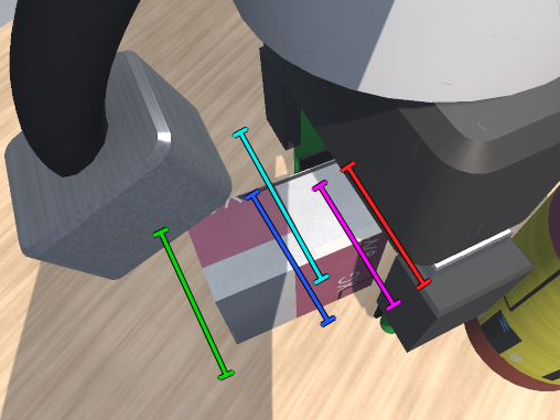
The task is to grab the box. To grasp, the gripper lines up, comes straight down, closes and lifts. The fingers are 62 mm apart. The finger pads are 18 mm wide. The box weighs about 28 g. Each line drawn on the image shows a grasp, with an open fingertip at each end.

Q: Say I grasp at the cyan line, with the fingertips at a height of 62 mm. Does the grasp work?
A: No
